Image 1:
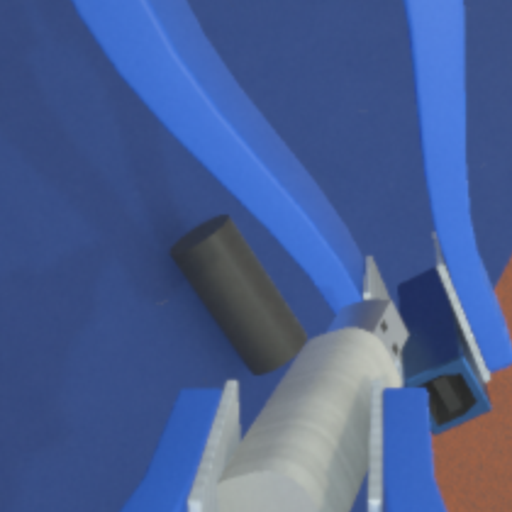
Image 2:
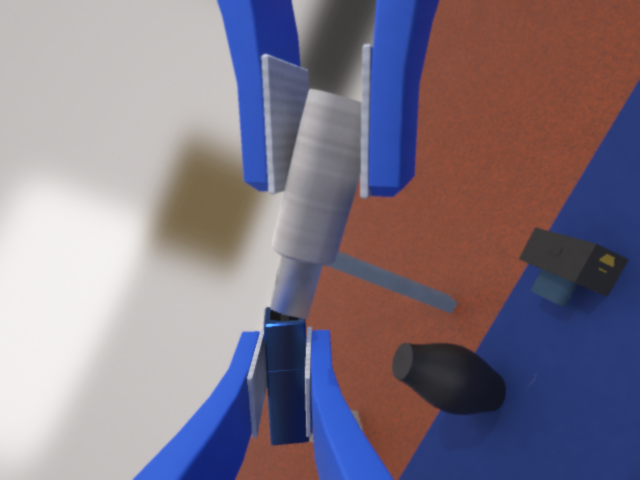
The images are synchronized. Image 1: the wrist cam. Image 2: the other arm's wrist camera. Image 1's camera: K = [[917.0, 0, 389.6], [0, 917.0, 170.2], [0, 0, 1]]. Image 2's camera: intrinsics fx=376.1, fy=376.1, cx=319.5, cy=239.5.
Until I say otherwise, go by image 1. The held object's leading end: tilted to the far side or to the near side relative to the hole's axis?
near side

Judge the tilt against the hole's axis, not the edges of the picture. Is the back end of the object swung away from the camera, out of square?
Yes

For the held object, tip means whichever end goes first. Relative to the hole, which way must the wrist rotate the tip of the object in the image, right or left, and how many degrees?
Left, 16 degrees

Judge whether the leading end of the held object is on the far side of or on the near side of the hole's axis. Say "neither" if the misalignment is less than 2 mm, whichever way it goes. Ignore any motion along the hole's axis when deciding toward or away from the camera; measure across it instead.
near side

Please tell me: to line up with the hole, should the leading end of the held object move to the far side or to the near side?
far side
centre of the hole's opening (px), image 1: (448, 397)
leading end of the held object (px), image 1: (377, 323)
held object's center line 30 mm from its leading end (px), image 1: (303, 460)
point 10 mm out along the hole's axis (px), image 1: (453, 434)
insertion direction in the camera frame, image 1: [-0.02, -0.31, 0.95]
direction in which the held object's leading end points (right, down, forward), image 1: [0.26, -0.35, 0.90]
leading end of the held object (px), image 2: (288, 306)
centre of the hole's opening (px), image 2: (284, 314)
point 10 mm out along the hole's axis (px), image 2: (282, 278)
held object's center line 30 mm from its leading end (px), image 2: (327, 158)
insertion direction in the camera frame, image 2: [0.02, 0.97, 0.24]
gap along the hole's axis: 12.0 mm
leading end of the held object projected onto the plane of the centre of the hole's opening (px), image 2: (290, 360)
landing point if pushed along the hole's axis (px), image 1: (376, 286)
